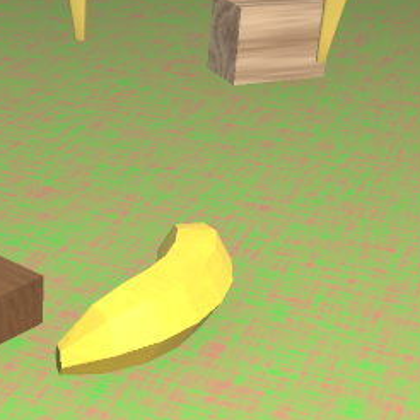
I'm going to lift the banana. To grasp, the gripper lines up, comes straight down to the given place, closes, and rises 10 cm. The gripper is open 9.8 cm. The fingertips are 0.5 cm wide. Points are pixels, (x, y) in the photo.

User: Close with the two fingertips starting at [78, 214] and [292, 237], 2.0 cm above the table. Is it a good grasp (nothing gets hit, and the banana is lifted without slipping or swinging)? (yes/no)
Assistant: no
